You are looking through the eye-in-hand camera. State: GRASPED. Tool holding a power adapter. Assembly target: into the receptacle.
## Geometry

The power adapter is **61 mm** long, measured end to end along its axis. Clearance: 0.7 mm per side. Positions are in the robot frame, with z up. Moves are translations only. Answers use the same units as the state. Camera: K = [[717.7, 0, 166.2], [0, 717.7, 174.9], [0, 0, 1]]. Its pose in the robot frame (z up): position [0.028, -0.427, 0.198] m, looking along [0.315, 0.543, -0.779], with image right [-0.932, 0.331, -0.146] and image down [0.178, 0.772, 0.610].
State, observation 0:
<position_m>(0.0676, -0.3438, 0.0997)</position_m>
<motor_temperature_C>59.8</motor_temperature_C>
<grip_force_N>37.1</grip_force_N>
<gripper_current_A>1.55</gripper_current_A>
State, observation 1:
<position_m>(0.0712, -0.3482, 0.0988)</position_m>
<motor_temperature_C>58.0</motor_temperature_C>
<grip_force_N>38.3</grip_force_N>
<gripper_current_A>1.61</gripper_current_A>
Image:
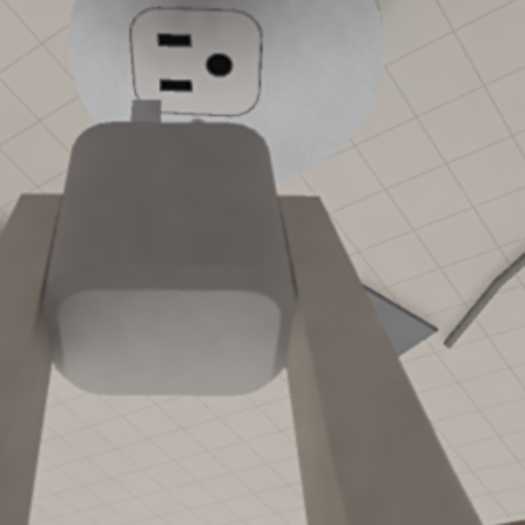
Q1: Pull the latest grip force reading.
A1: 38.3 N
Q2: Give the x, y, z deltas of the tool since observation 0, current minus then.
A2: (0.0036, -0.0044, -0.0009)
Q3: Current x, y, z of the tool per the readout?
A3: (0.0712, -0.3482, 0.0988)
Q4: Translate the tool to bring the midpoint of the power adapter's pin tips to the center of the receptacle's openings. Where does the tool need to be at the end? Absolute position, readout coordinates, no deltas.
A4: (0.0683, -0.3487, 0.0731)
